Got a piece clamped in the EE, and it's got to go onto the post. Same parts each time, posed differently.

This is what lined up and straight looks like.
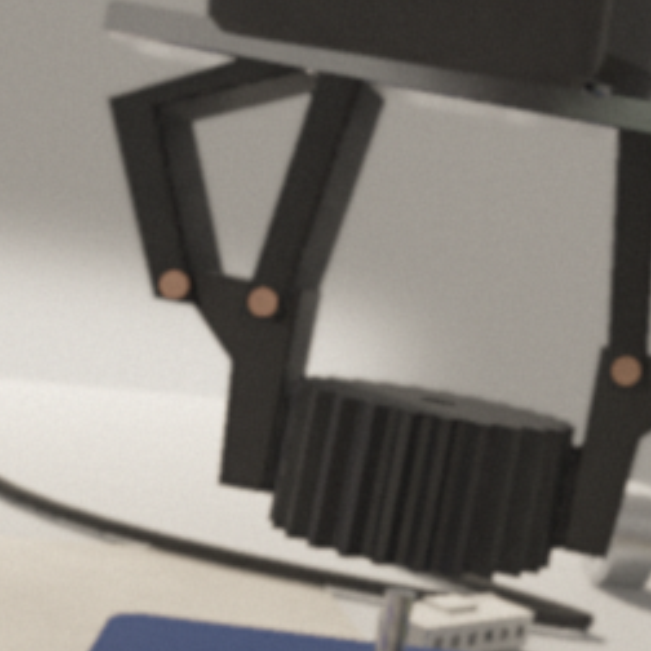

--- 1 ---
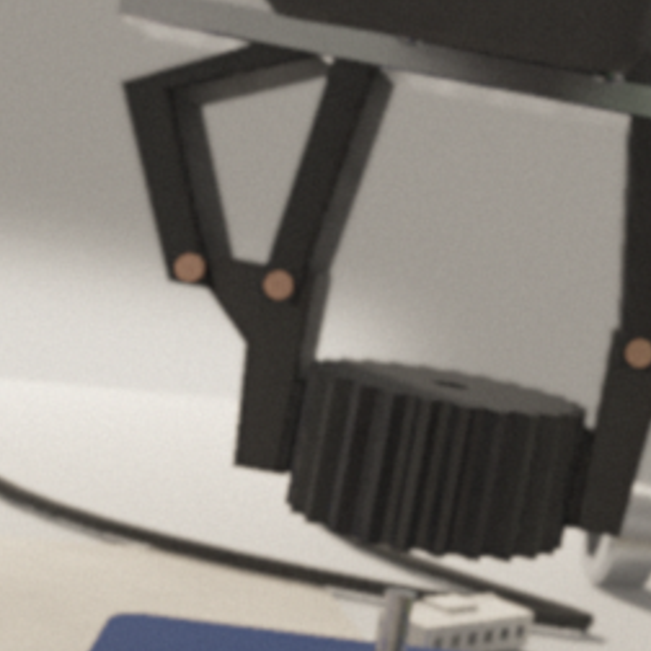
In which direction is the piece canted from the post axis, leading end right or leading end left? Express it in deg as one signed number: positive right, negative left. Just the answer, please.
0

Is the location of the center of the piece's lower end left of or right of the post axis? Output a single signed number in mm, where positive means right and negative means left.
2

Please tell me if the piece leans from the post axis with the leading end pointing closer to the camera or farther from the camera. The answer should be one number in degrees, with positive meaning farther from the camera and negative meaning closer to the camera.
2

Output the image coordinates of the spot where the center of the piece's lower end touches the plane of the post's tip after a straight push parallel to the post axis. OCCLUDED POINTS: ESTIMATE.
(412, 589)

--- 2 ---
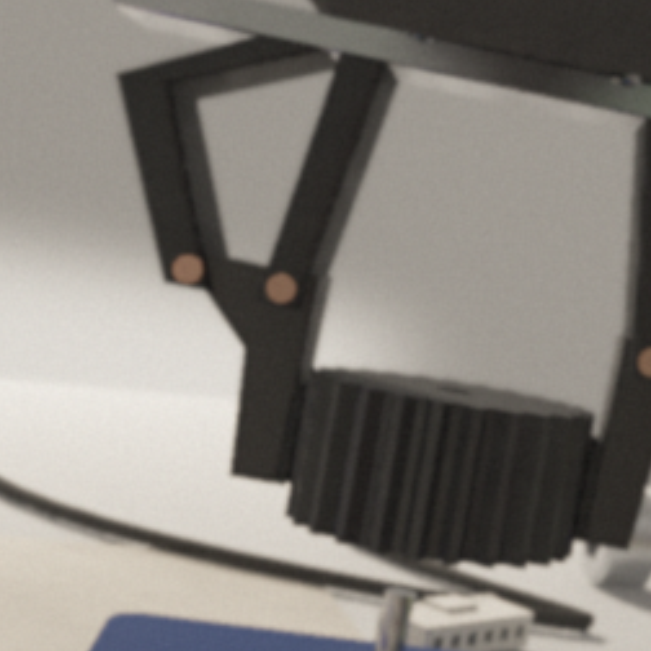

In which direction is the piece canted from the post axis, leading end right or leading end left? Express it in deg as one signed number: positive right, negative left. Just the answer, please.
1

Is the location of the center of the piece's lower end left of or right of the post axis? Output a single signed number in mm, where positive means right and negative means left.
3

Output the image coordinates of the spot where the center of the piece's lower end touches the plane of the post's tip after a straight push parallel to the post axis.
(417, 600)

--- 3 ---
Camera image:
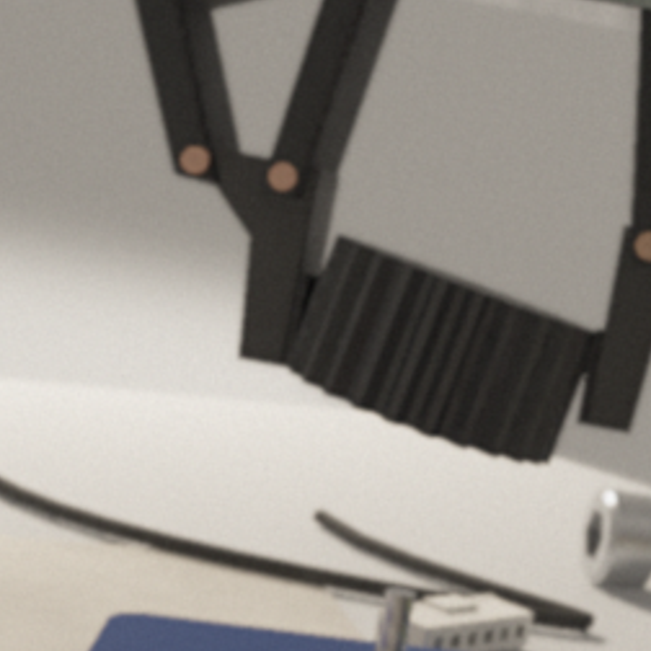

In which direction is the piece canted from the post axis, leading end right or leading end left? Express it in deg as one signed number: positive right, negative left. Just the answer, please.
-10

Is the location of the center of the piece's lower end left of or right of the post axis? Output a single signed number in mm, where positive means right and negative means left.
-3

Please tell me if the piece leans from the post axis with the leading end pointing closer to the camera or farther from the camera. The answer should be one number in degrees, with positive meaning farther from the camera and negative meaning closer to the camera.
2

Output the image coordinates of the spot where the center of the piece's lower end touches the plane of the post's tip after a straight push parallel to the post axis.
(386, 586)
